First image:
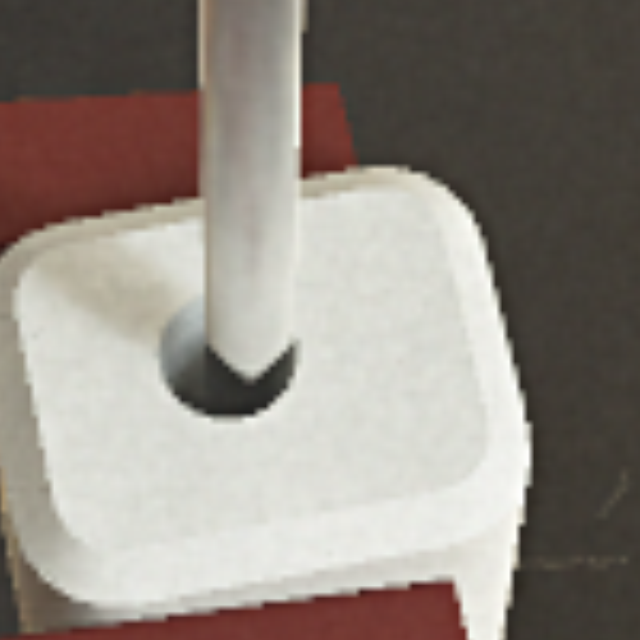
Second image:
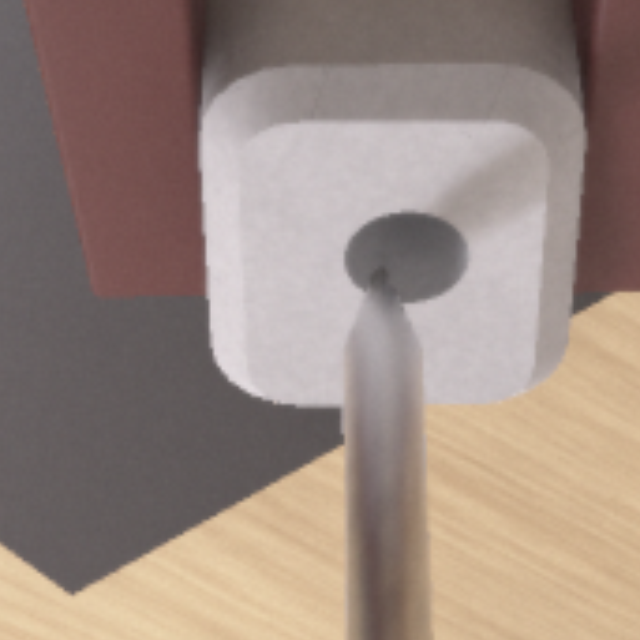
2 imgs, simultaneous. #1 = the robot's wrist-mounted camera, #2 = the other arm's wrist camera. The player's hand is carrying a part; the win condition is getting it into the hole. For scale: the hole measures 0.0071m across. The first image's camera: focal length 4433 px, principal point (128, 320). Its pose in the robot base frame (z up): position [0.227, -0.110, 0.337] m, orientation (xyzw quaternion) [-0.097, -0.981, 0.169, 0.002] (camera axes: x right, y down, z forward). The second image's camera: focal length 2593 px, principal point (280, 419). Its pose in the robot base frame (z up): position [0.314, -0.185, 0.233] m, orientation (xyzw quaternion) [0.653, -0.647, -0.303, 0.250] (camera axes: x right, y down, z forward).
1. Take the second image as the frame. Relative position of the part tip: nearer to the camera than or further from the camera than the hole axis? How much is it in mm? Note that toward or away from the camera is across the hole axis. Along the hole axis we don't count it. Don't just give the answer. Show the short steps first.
The second image: tip at (380, 270), hole at (406, 258)
The first image: tip at (249, 376), hole at (227, 354)
Let g be the gap along the axis, d the offset away from the second image's camera, and s the offset to the right in the second image
s ≈ -1.5 mm
In the second image it looks 0.7 mm out along the axis: 0.69 g + 0.73 d + 0.01 s = 0.7
In the first image it looks 1.1 mm across the axis (right is positive): 0.98 d - 0.22 s = 1.1
Solving: g = 0.2 mm, d = 0.8 mm
=> further, 0.8 mm
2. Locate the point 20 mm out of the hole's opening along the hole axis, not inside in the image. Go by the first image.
(226, 189)
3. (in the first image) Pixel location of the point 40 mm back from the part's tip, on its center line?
(250, 16)
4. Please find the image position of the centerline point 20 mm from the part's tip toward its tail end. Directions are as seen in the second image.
(387, 539)
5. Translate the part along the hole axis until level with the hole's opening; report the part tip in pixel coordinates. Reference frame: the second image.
(380, 268)
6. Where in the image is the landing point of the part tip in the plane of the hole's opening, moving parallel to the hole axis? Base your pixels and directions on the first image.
(249, 377)
